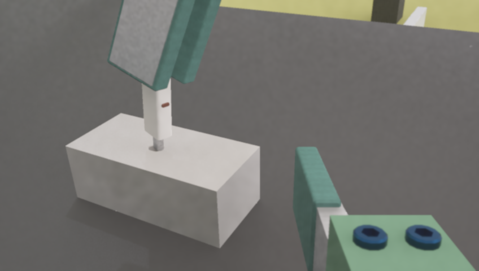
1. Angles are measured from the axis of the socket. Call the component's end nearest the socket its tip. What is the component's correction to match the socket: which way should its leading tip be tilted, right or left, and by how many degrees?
Right, 3.9 degrees
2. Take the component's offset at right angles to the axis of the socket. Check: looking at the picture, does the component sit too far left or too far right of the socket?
Too far right
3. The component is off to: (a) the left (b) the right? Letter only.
b
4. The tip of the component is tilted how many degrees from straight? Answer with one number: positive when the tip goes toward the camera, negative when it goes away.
-3.6°
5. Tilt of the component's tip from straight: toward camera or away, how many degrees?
Away, 3.6°
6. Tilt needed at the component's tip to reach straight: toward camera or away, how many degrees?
Toward, 3.6°
